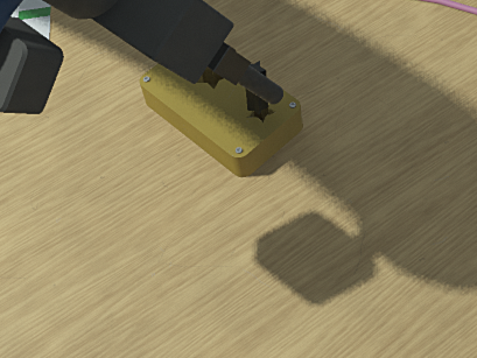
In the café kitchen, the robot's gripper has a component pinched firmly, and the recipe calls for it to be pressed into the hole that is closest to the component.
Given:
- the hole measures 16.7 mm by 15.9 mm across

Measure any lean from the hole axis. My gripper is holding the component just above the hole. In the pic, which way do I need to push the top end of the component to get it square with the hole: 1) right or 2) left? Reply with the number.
2

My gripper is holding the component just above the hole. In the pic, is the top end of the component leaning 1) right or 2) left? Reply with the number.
1

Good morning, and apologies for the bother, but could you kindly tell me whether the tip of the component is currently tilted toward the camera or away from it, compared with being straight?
Away

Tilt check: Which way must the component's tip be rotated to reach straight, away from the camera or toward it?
The tip must be rotated 5° toward the camera.

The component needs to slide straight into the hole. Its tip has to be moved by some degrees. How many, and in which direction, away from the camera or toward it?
5 degrees, toward the camera.

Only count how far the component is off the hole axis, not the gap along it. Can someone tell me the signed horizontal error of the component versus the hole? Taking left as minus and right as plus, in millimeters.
-2 mm
